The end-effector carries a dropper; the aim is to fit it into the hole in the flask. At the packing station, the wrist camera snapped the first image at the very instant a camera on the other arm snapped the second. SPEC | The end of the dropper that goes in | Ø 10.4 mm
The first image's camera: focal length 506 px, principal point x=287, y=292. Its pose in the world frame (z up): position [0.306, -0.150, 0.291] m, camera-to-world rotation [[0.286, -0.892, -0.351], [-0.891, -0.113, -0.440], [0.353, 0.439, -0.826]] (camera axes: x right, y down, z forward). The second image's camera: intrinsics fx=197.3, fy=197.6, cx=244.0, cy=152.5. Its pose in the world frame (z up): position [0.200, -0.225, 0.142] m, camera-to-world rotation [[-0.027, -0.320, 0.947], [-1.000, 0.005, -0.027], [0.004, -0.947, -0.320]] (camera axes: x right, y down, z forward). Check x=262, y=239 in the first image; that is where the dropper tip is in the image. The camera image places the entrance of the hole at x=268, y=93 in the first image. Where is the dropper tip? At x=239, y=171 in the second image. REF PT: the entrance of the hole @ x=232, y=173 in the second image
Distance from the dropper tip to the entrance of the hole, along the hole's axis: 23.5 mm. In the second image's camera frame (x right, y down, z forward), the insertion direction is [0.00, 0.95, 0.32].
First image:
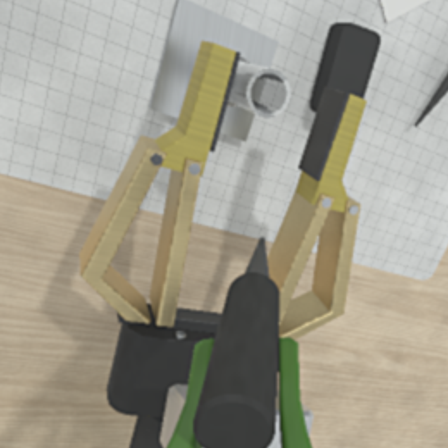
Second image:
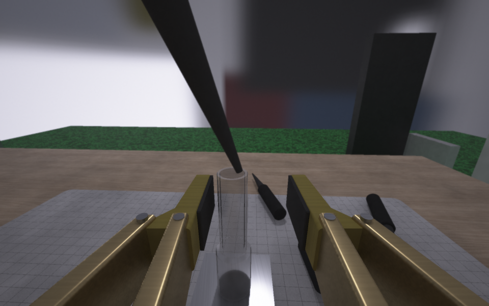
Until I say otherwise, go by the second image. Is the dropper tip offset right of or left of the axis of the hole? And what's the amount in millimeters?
right, 2.8 mm

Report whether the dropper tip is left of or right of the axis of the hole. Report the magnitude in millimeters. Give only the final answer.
right, 2.8 mm

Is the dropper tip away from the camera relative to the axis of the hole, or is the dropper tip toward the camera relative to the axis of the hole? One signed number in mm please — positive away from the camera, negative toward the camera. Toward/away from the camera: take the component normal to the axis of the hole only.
-50.6

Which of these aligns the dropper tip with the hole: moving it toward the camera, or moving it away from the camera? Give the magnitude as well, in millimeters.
away, 50.6 mm

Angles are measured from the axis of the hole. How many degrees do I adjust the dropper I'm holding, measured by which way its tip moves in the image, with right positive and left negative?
-21°

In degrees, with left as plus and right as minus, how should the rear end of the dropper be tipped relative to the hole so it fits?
-21°

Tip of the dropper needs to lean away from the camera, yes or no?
No

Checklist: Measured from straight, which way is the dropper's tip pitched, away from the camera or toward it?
The tip is pitched 3° away from the camera.

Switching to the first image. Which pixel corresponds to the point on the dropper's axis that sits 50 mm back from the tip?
x=254, y=293

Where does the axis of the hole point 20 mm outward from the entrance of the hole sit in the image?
x=287, y=100

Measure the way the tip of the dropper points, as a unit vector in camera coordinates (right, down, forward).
[0.00, -0.42, 0.91]

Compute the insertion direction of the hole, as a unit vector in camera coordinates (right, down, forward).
[-0.35, -0.44, 0.83]

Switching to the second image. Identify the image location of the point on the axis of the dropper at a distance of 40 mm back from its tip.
x=174, y=20

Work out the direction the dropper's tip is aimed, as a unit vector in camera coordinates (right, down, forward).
[0.35, 0.87, 0.36]

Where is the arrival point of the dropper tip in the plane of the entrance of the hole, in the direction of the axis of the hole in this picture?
x=239, y=236

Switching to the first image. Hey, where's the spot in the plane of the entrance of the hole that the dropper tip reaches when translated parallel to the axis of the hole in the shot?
x=244, y=219

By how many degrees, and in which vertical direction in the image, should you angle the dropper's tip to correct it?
3° up
